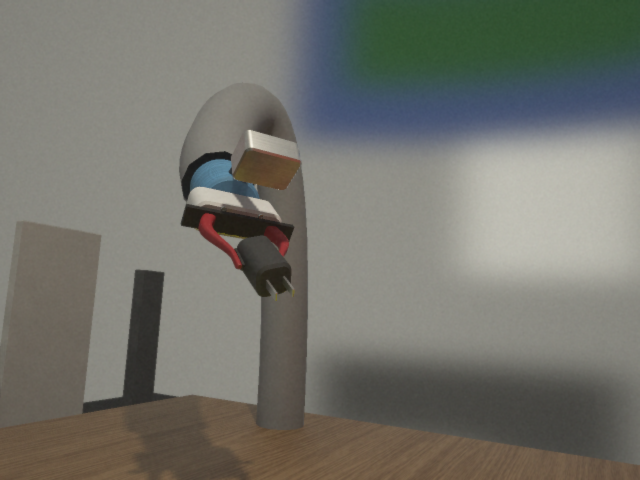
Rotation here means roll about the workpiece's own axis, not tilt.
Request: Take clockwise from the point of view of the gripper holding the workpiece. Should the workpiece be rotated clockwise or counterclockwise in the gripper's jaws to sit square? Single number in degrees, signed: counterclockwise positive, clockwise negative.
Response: 18

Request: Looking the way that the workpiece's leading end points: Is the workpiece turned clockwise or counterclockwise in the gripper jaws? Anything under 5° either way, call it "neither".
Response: Clockwise

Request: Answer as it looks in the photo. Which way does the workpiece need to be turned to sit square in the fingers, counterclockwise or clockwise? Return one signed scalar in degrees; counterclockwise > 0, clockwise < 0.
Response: -18
